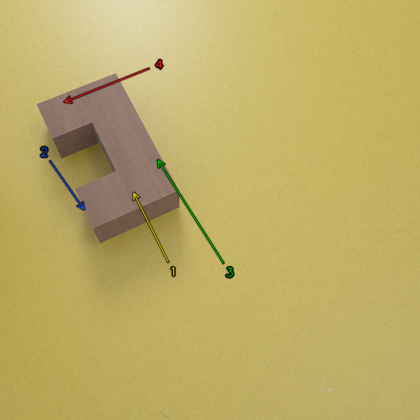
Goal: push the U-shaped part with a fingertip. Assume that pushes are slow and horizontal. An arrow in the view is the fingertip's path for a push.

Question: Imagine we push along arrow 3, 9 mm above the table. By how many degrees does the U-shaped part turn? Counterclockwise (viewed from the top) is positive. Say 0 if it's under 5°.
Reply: 15
